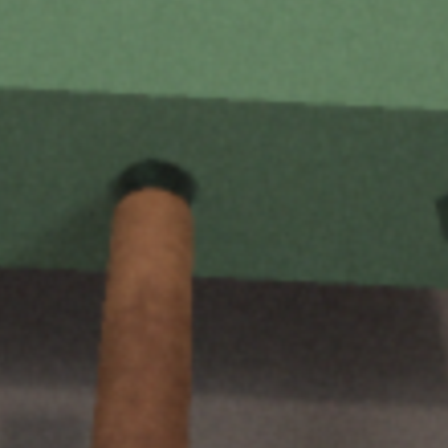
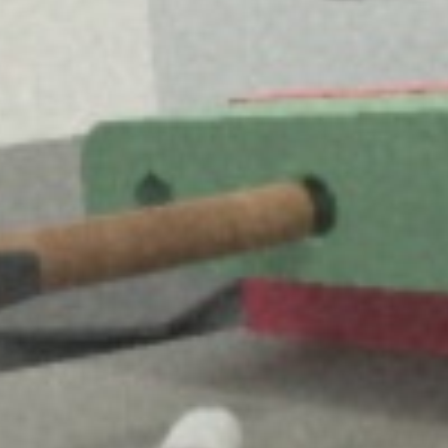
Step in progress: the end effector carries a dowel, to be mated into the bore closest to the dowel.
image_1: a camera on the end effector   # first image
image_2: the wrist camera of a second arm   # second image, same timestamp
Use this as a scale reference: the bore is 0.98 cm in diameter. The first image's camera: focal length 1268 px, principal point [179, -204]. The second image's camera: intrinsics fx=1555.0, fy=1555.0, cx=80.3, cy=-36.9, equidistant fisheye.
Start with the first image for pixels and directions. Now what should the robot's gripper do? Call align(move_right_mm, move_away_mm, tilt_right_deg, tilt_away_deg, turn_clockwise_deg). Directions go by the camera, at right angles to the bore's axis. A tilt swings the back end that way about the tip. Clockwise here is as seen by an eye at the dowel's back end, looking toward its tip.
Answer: align(0.0, 0.1, 0, 0, 0)
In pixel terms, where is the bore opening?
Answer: [154, 198]
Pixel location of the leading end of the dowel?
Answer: [152, 221]
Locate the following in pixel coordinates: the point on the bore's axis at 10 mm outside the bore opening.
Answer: [151, 258]
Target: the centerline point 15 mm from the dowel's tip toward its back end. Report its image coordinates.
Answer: [147, 319]
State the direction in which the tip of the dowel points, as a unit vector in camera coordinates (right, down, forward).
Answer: [0.02, -0.40, 0.92]
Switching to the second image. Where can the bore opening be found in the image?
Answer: [311, 209]
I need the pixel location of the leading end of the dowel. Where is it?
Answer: [292, 212]
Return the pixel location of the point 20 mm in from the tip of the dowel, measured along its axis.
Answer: [198, 231]
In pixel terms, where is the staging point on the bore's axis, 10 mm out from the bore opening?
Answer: [266, 218]
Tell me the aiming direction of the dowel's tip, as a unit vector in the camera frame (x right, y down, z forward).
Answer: [0.80, -0.04, 0.60]
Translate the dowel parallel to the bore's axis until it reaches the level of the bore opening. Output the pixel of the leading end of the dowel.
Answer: [311, 208]
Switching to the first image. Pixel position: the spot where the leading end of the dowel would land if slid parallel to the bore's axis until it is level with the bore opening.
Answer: [154, 197]
